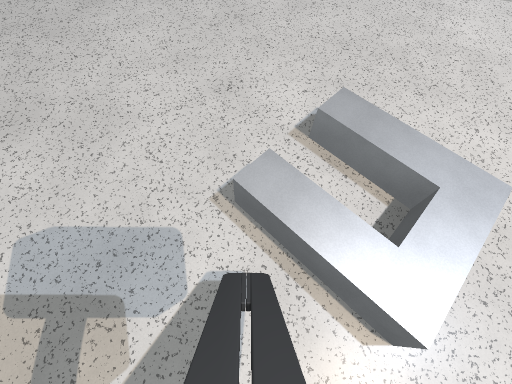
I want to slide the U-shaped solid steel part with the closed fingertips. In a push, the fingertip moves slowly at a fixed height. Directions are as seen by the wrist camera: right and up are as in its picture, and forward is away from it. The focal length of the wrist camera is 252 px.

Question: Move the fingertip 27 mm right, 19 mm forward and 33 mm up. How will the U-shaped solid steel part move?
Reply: It slides, and turns clockwise by about 10° (seen from above).

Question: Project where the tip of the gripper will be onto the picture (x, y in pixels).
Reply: [300, 199]

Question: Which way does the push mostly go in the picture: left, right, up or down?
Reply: up

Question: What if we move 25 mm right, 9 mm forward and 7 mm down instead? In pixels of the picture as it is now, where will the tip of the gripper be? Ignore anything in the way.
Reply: [298, 285]
